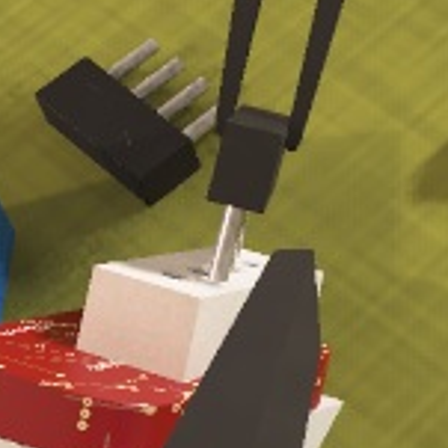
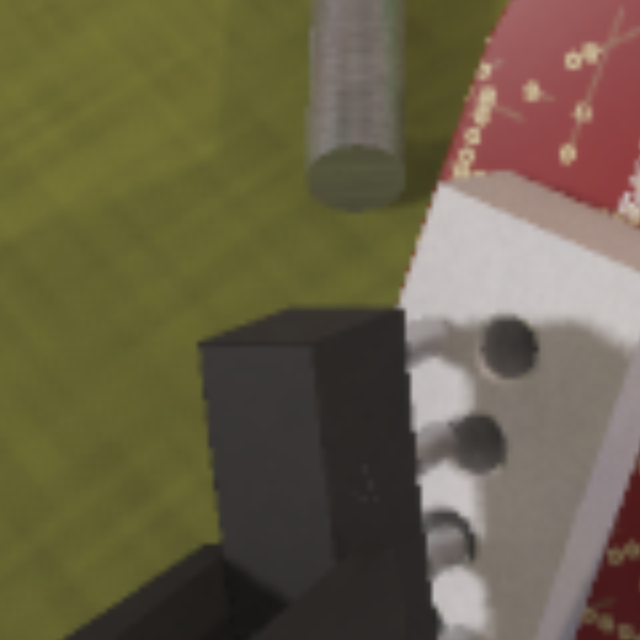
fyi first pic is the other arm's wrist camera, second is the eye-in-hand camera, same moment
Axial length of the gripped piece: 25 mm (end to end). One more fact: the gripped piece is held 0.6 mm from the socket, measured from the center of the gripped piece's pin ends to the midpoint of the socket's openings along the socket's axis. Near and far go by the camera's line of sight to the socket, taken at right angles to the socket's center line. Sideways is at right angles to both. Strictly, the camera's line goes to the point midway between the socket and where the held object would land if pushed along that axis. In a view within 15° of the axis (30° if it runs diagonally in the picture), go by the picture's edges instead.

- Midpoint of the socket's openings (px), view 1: (215, 269)
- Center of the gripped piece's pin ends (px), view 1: (223, 267)
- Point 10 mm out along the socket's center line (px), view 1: (229, 210)
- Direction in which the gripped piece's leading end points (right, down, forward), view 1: [-0.26, 0.97, 0.02]
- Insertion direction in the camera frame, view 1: [-0.23, 0.97, 0.05]
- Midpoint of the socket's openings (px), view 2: (459, 493)
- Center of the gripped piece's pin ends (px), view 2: (443, 493)
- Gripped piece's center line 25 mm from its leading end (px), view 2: (286, 596)
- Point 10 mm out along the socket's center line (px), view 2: (406, 526)
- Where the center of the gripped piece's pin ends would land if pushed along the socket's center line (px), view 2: (446, 491)
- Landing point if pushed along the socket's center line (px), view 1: (222, 270)
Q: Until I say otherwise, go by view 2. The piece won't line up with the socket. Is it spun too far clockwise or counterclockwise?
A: It's spun 24° too far counterclockwise.
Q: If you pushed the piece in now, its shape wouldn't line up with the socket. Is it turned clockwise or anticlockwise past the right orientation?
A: It's turned anticlockwise past it.
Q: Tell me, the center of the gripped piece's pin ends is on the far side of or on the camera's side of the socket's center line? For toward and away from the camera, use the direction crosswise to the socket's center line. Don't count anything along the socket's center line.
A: Far side
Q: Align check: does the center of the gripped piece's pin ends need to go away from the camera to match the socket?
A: No
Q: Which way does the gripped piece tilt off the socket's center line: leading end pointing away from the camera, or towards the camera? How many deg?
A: Towards, 2°
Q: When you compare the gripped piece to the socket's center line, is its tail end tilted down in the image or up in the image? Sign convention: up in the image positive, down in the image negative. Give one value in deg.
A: -1
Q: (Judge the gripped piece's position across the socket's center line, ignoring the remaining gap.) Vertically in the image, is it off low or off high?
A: High
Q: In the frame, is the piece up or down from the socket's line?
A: It's up from the line in the frame.
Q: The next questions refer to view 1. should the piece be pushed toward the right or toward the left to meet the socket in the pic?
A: toward the left
